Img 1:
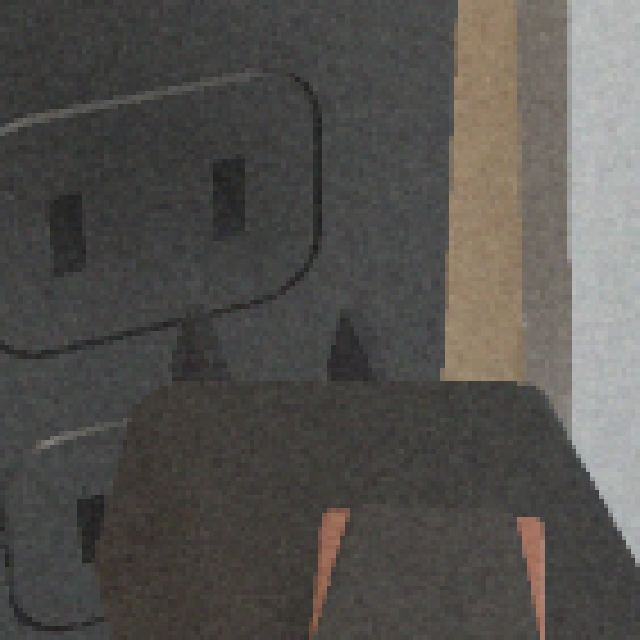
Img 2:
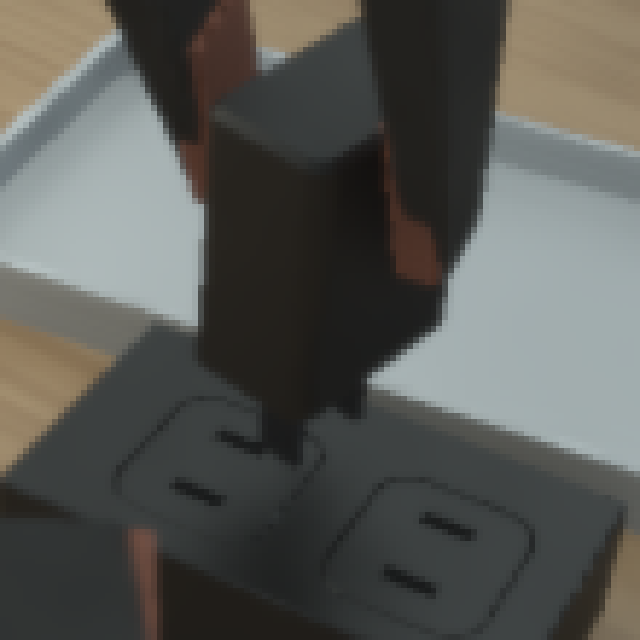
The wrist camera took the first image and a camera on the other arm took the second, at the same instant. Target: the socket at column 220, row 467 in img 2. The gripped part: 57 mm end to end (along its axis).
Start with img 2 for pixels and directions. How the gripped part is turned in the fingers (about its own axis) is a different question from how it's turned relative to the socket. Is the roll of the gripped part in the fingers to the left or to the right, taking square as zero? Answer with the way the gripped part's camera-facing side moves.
left
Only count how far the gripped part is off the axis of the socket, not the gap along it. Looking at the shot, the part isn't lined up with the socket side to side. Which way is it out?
Right
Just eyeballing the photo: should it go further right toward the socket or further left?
It should go further left.
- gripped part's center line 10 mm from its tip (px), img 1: (299, 419)
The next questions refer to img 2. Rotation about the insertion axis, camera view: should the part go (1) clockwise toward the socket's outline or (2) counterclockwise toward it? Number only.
2
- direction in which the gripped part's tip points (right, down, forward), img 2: [-0.01, 0.82, 0.58]
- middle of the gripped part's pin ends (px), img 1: (265, 334)
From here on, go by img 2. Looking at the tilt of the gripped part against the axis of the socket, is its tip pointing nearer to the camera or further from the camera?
further
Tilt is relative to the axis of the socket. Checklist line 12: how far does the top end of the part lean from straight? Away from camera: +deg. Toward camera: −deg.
-5°
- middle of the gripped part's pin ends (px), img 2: (310, 433)
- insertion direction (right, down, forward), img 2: [-0.05, 0.86, 0.50]
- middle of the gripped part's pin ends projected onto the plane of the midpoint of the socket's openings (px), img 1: (241, 293)
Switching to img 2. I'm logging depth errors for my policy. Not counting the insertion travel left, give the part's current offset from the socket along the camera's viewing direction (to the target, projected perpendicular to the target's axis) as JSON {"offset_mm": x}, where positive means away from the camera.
{"offset_mm": 3.0}
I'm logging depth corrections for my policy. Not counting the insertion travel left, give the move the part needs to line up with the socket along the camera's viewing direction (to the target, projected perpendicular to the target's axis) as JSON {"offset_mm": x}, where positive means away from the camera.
{"offset_mm": -3.0}
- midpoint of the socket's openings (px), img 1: (149, 216)
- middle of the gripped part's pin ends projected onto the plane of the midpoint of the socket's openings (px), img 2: (306, 465)
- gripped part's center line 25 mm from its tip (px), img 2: (325, 289)
